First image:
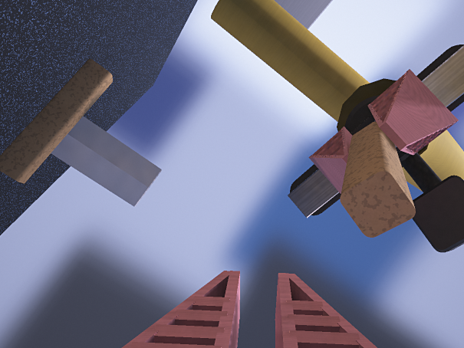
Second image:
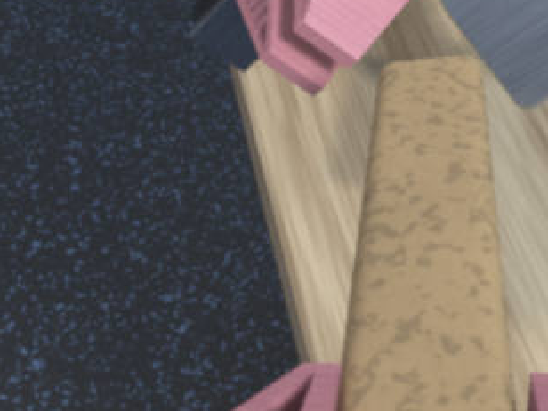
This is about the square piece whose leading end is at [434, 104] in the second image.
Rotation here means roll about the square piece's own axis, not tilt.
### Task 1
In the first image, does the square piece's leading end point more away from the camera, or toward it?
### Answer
toward
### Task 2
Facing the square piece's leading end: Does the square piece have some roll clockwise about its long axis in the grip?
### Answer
yes
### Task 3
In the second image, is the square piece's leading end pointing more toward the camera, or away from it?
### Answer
away
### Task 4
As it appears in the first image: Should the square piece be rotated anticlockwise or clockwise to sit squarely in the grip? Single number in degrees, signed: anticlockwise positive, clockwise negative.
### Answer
8
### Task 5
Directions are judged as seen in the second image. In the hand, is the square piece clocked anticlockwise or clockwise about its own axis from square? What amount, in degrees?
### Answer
anticlockwise, 8 degrees
